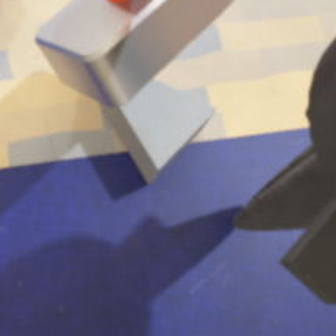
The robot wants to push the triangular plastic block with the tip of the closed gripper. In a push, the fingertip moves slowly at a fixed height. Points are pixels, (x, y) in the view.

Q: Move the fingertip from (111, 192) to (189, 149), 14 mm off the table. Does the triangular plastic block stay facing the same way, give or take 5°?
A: No.
